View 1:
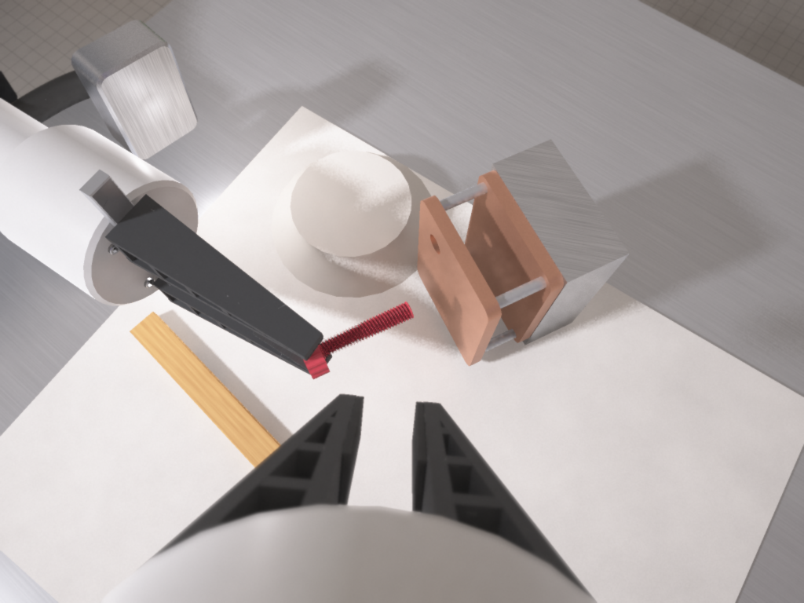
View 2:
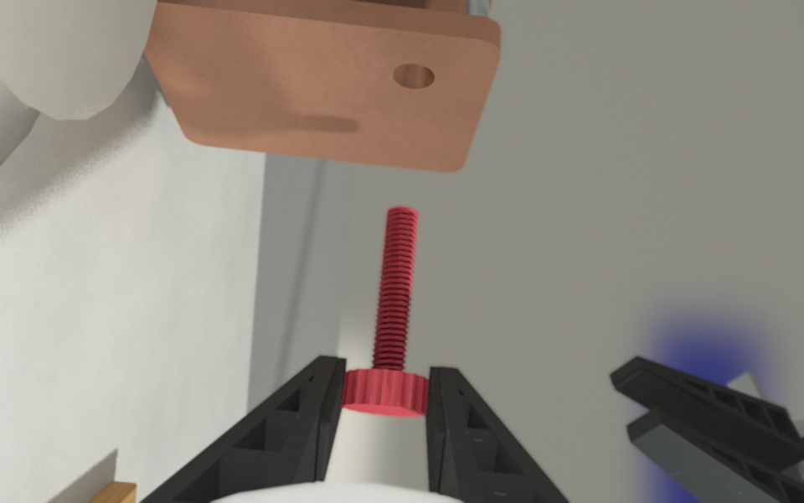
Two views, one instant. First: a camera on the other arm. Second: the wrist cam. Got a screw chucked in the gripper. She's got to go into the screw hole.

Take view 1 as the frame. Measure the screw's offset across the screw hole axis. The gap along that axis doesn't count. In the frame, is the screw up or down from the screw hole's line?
It's down from the line in the frame.
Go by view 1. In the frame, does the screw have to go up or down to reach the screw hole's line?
It has to go up in the frame.
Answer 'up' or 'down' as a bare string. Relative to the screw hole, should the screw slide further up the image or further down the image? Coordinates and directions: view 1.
up
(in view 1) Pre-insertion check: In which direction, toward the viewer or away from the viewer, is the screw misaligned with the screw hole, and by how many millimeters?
Toward the viewer, 9.1 mm
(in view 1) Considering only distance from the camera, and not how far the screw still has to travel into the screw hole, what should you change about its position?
Move it farther from the camera
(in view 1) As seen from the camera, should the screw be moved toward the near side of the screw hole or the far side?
far
